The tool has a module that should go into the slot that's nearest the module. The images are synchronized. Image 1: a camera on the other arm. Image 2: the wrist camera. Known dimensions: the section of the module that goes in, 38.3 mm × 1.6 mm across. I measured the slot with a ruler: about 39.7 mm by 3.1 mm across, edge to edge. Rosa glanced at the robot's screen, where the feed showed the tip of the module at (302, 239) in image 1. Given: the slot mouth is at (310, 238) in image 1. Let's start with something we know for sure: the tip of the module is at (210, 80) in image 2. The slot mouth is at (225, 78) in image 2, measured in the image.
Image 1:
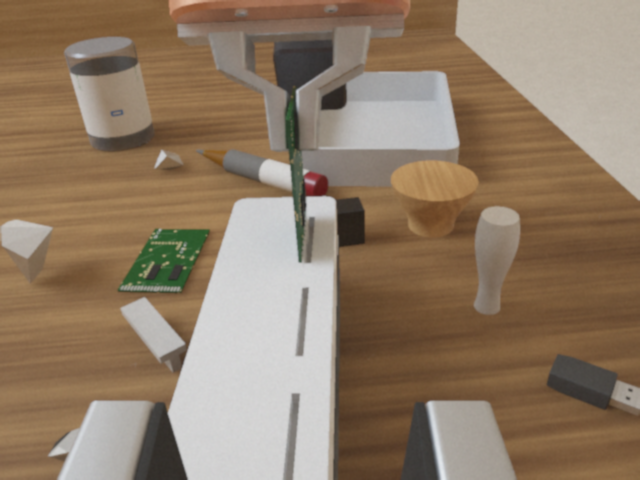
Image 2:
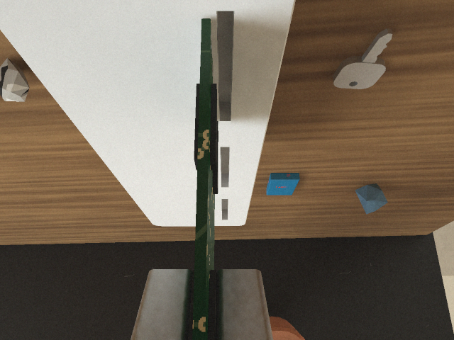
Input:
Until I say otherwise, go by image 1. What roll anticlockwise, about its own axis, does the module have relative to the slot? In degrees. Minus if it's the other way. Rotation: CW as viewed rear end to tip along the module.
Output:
0

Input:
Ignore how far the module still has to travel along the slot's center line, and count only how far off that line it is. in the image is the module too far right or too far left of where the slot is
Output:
too far left

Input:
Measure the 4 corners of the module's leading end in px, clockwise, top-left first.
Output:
(303, 217), (306, 217), (301, 263), (298, 263)

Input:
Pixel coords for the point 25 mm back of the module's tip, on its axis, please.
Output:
(299, 192)

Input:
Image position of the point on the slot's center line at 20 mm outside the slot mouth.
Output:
(307, 201)

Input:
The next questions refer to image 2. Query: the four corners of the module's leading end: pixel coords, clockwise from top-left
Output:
(201, 17), (210, 17), (215, 121), (209, 121)

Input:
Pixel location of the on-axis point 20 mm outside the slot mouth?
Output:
(225, 162)

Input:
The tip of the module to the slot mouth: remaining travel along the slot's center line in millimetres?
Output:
0.2 mm

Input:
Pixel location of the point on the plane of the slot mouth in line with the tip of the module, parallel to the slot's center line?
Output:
(210, 79)

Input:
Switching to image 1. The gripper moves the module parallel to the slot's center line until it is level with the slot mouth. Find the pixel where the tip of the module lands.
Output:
(302, 239)
